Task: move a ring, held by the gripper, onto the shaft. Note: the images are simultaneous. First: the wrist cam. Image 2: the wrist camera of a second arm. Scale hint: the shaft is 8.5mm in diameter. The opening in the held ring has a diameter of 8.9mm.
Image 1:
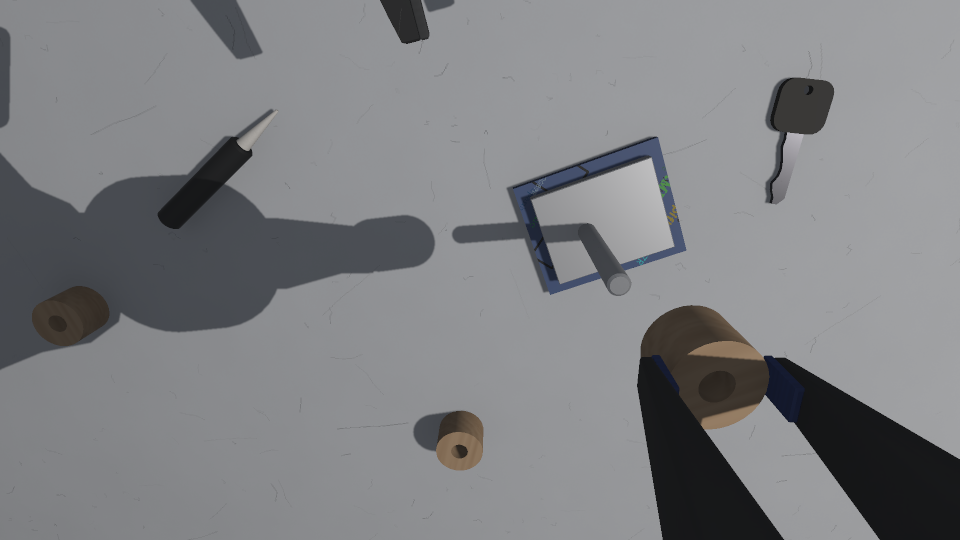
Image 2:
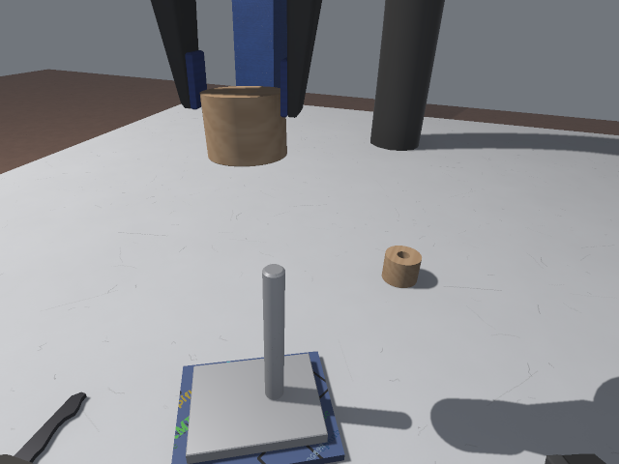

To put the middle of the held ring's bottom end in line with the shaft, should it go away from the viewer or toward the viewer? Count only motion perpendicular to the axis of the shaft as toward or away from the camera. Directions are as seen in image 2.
Toward
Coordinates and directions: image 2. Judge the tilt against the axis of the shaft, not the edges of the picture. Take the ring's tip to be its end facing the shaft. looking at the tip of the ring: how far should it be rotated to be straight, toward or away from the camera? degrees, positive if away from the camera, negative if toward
+3°
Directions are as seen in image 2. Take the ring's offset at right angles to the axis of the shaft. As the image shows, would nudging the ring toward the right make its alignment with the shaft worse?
No
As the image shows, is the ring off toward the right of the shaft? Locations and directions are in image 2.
No
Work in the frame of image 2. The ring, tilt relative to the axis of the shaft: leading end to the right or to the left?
Right
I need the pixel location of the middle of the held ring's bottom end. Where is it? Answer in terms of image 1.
(685, 346)
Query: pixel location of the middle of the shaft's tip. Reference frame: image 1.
(619, 285)
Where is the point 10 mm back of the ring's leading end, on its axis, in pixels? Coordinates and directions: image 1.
(700, 366)
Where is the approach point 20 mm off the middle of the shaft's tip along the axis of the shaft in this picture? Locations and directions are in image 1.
(634, 309)
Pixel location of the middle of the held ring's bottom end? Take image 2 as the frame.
(248, 154)
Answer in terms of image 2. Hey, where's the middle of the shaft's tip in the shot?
(273, 269)
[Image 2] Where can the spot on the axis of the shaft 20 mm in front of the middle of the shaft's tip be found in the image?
(273, 220)
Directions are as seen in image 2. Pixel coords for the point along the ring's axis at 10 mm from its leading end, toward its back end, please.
(245, 122)
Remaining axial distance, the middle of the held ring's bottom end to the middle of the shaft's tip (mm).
42 mm
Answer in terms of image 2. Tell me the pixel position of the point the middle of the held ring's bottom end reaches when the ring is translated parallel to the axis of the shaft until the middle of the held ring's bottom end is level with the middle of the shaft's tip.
(252, 265)
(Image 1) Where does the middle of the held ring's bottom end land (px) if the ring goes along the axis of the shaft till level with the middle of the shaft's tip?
(643, 287)
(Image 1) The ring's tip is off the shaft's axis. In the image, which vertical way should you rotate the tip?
Down
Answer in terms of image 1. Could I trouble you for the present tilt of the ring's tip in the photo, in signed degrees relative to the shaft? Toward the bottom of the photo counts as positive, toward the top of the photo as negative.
-2°
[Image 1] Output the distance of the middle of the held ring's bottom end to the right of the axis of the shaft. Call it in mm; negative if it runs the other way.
+8
